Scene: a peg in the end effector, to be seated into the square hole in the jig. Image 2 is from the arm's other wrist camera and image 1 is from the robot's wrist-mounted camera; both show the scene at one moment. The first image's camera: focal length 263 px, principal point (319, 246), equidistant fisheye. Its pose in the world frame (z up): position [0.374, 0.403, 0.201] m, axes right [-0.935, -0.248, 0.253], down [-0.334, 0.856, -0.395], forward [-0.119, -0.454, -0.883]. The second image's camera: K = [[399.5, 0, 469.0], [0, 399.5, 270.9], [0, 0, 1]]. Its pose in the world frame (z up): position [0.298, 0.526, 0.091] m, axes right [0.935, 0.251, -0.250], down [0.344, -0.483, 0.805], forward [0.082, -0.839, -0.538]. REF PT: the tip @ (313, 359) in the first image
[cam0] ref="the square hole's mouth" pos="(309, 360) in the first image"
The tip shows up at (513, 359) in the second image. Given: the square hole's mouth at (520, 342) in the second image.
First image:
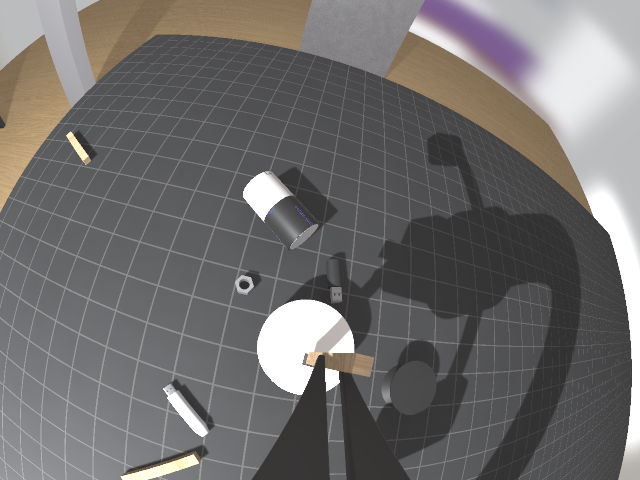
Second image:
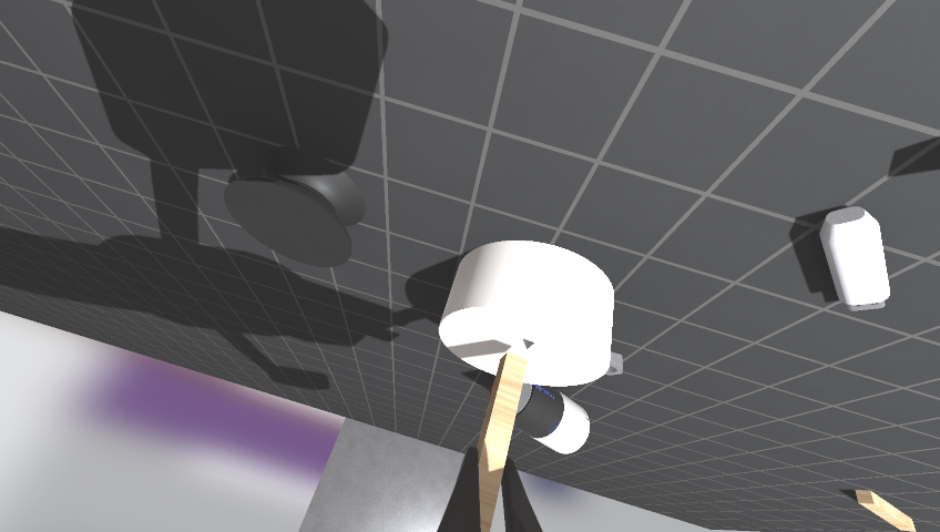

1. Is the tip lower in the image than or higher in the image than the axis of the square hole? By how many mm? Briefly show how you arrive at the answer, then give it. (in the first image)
Tip at (313, 359), square hole at (309, 360)
Gap along the axis ≈ 6.5 mm
Pushed straight in, it lands at (310, 359)
Its miss has a component of 1.0 px up in the image
Scale that way ≈ 1.49 px/mm
Offset = 1.0 / 1.49 = 0.7 mm
So: higher, 0.7 mm
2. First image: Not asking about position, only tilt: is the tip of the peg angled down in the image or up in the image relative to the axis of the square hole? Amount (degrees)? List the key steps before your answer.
Tip at (313, 359)
50 mm back along its center line: (342, 363)
If it were straight, that would be at (338, 360)
The difference has a component of 3.1 px down in the image
At about 2.14 px/mm, that's 3.1 / 2.14 = 1.4 mm
Its tail end leans asin(1.4 / 50) = 2° that way, so its tip points up in the image
So: up, 2°
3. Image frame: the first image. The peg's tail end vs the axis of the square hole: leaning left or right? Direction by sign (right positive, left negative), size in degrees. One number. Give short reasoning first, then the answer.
Tip at (313, 359)
50 mm back along its center line: (342, 363)
If it were straight, that would be at (338, 360)
The difference has a component of 3.7 px right
At about 2.09 px/mm, that's 3.7 / 2.09 = 1.8 mm
Its tail end leans asin(1.8 / 50) = 2° that way, so its tip points left
So: 2
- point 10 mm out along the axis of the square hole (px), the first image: (313, 360)
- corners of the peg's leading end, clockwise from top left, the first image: (308, 351), (320, 354), (317, 366), (305, 363)
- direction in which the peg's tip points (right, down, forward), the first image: [-0.29, 0.36, 0.89]
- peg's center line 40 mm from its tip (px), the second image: (484, 478)
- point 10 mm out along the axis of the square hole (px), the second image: (514, 368)
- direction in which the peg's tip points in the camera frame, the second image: [0.28, -0.78, 0.56]
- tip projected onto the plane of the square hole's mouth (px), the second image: (517, 342)
